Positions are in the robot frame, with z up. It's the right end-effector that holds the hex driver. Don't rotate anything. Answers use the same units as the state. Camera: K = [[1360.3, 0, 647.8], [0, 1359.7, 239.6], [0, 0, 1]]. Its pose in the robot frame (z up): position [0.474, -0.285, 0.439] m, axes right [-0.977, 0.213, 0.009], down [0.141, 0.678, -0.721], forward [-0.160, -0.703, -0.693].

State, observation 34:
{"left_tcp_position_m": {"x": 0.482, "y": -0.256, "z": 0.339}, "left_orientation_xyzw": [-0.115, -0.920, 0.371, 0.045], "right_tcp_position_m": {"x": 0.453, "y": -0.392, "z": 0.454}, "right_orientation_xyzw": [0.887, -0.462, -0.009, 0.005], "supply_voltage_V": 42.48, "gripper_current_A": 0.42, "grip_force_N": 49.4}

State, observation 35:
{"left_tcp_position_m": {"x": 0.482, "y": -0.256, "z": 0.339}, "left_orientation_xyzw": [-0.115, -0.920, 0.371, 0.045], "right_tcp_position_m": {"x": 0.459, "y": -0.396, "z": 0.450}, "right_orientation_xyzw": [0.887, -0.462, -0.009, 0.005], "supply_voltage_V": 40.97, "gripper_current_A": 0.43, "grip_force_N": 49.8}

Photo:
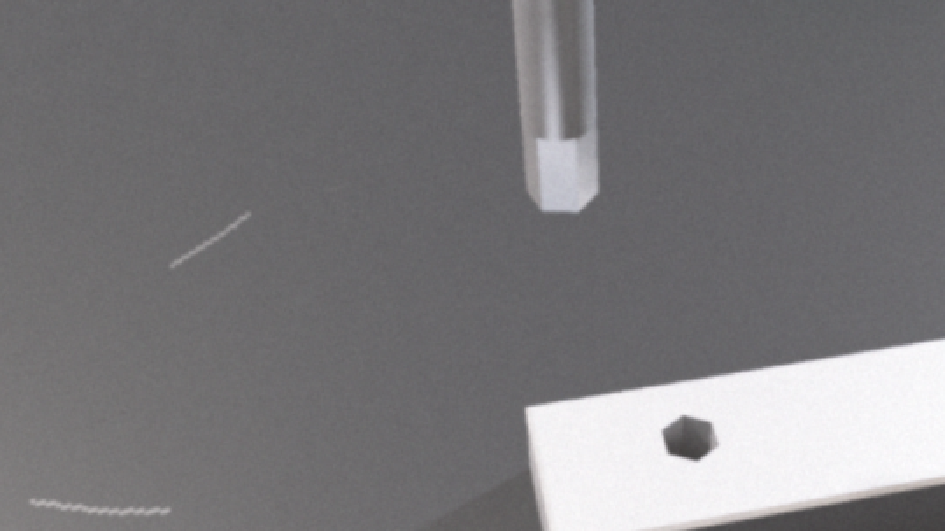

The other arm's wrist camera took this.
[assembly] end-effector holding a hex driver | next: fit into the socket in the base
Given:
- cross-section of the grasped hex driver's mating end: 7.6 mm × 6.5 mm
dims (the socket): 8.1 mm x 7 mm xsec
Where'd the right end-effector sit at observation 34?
{"x": 0.453, "y": -0.392, "z": 0.454}

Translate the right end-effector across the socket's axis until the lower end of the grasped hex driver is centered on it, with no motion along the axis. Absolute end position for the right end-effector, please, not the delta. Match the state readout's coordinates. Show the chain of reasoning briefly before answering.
Now at {"x": 0.459, "y": -0.396, "z": 0.450}
Move by {"x": -0.015, "y": 0.000, "z": 0.000}
x: 0.459 - 0.015 = 0.444
y: -0.396 + 0.000 = -0.396
z: 0.450 + 0.000 = 0.450
Answer: {"x": 0.444, "y": -0.396, "z": 0.450}
